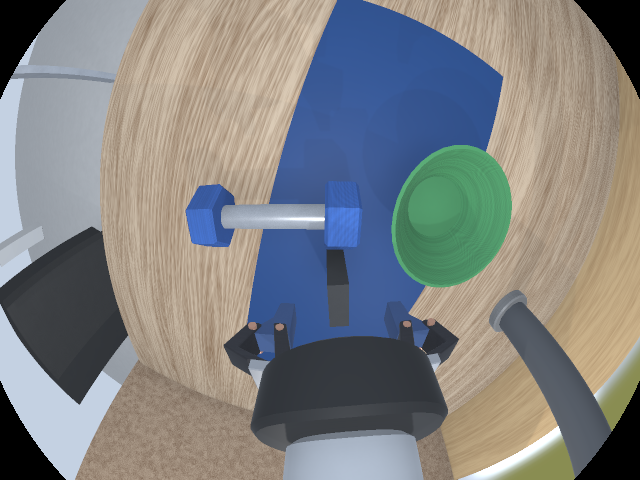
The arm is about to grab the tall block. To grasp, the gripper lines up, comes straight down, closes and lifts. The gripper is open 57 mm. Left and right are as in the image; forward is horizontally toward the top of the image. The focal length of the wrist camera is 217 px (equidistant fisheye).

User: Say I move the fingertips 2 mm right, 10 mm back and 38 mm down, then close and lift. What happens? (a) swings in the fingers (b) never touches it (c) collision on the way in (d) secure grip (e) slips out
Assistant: b
